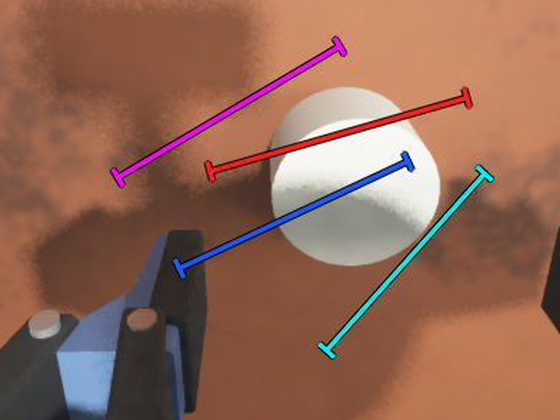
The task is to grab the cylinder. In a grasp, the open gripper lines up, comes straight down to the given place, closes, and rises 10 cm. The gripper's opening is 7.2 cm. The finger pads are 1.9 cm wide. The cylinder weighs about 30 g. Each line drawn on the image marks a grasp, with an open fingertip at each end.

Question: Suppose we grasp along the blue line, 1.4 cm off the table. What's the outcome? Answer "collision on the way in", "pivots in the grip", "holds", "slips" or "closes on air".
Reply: collision on the way in
